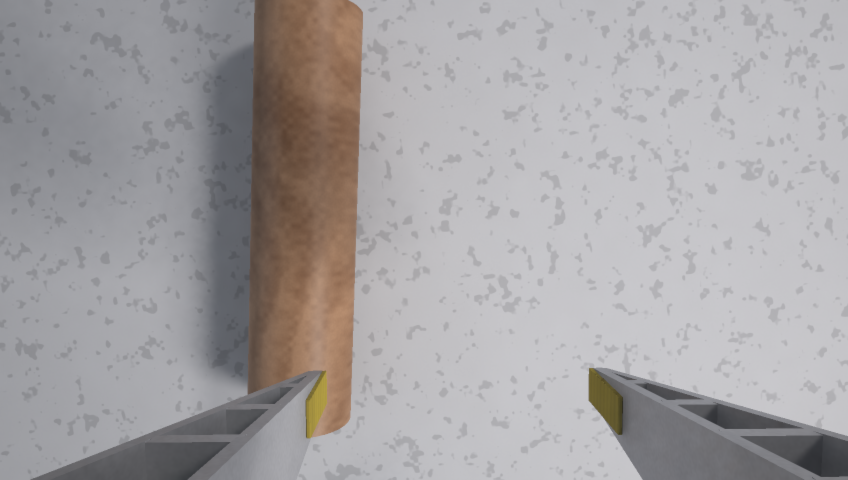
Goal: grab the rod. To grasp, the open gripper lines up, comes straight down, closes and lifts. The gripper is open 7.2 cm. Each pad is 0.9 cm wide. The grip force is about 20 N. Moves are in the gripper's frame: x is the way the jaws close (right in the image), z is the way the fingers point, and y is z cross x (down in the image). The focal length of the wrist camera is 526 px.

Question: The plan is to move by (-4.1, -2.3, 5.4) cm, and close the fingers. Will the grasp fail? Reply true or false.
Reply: false

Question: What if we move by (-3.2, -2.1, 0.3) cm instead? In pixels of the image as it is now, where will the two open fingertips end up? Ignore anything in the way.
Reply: (211, 309) and (470, 306)

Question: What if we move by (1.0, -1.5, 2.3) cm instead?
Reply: (371, 314) and (598, 312)

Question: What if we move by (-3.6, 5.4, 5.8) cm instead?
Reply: (264, 472) and (447, 470)

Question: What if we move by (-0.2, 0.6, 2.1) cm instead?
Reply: (331, 382) and (558, 380)

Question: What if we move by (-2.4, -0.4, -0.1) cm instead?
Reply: (239, 376) and (503, 373)

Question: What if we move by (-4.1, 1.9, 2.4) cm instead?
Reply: (214, 420) and (438, 417)

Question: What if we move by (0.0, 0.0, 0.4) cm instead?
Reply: (329, 381) and (583, 378)
